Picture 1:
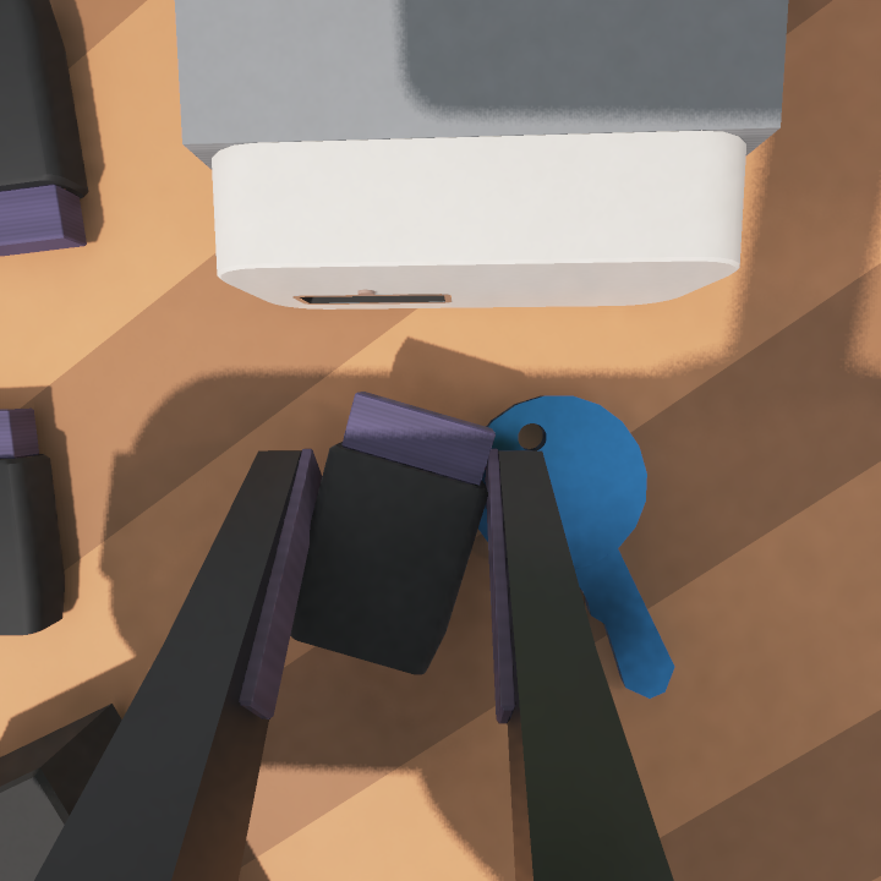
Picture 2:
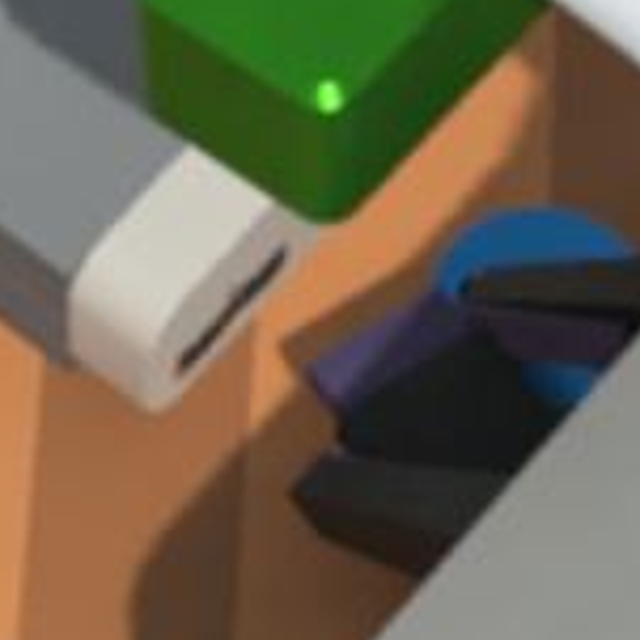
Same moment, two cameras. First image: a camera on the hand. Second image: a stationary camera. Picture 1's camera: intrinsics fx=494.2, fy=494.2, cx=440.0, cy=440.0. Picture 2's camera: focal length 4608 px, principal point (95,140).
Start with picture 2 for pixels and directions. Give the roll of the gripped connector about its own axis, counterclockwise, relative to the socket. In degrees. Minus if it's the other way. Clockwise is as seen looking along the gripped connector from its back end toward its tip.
-1
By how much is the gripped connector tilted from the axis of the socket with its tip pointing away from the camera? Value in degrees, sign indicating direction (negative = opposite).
5
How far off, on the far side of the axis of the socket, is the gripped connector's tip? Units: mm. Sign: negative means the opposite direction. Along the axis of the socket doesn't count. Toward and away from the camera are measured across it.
0.0
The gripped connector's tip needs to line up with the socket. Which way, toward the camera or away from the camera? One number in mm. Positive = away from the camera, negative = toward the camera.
0.0
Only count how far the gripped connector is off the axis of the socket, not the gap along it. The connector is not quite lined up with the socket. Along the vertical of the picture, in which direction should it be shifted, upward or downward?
Downward
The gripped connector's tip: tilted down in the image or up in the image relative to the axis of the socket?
up
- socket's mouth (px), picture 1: (374,299)
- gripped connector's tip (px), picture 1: (426,411)
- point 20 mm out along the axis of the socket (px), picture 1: (376,452)
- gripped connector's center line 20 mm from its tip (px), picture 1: (385,556)
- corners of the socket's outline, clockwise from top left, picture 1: (298,296), (444,294), (445,301), (310,303)
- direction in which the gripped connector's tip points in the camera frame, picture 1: [0.28, -0.95, -0.14]
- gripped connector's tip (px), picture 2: (371,331)
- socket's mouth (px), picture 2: (231,311)
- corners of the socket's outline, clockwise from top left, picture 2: (283,245), (282,264), (179,377), (179,359)
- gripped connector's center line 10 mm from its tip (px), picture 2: (424,400)
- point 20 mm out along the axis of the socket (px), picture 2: (371,414)
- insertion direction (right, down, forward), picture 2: [-0.77, -0.56, 0.31]
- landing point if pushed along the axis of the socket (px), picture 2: (270,257)
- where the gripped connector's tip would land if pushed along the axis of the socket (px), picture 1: (426,294)
